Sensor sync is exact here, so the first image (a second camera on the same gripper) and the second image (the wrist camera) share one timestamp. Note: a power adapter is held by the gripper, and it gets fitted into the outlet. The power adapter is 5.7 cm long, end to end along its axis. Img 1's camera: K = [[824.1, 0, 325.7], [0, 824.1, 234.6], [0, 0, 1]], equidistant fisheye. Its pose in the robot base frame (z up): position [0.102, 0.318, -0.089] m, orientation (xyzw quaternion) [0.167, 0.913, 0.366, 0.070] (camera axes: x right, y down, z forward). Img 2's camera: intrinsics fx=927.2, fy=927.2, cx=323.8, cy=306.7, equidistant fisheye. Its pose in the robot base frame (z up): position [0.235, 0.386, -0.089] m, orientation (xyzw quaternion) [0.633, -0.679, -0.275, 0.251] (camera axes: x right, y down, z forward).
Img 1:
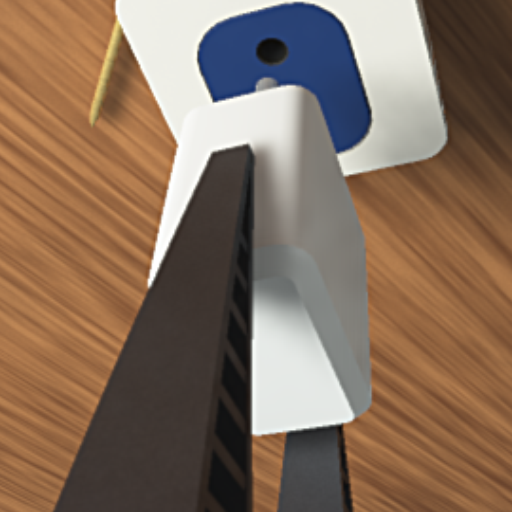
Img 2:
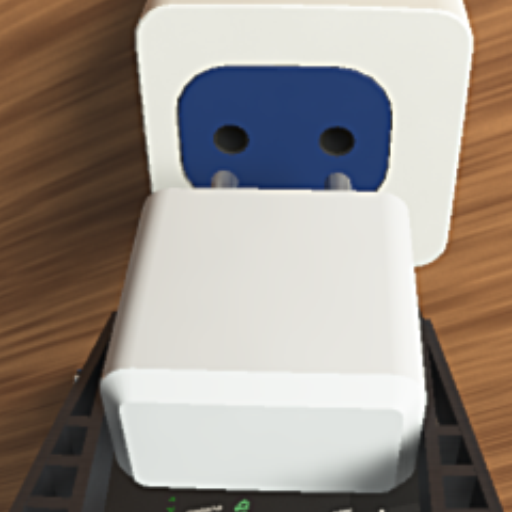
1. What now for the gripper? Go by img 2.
It's lined up and straight, so slide it straight in.
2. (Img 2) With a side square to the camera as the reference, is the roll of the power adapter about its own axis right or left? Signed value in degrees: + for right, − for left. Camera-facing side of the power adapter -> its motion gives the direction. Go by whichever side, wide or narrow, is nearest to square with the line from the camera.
-4
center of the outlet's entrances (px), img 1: [286, 90]
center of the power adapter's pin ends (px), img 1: [283, 126]
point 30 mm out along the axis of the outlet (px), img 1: [279, 185]
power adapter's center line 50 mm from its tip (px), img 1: [269, 329]
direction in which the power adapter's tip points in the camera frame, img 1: [0.00, -0.69, 0.72]
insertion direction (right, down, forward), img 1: [0.01, -0.69, 0.72]
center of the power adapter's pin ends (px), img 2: [281, 180]
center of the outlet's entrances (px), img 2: [283, 140]
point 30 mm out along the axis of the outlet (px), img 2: [276, 247]
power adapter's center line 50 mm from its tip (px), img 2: [264, 409]
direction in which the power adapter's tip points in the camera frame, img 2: [0.01, -0.69, 0.72]
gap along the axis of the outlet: 12.3 mm
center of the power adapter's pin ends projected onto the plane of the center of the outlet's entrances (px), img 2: [284, 140]
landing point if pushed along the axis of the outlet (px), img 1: [286, 90]
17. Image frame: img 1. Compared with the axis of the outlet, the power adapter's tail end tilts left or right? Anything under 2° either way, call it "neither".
neither
